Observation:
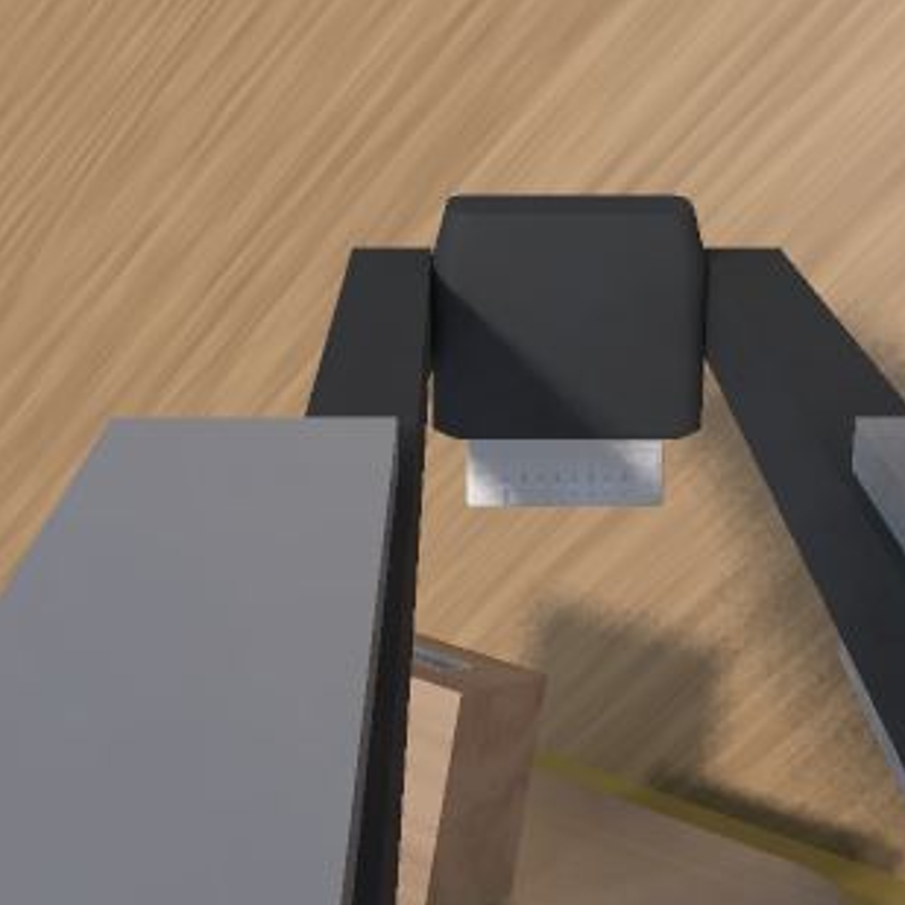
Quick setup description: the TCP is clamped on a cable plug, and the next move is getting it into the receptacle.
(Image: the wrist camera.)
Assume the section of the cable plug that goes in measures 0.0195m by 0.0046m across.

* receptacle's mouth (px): [384, 643]
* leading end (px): [563, 498]
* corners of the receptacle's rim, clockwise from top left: [302, 622], [330, 619], [470, 665], [444, 670]
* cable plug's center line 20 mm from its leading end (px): [567, 308]
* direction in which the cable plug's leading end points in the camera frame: [0.00, 0.97, 0.26]
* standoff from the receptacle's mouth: 21.8 mm
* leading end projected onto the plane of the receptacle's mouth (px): [527, 713]
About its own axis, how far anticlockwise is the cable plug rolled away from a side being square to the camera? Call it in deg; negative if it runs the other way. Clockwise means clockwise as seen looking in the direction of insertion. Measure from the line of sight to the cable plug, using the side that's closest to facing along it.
+4
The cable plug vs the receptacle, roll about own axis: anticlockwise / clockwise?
anticlockwise
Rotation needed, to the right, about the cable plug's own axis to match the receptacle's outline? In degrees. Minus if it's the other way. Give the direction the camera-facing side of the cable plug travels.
-35
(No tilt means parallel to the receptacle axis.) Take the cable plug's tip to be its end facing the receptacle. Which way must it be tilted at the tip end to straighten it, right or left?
left
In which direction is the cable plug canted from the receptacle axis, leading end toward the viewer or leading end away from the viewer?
away
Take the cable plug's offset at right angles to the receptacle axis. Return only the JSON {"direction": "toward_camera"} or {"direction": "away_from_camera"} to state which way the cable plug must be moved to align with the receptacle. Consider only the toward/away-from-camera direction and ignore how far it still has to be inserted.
{"direction": "away_from_camera"}
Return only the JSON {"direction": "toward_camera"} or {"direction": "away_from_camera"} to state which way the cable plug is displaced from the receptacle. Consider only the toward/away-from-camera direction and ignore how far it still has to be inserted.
{"direction": "toward_camera"}
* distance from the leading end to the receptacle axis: 25.2 mm
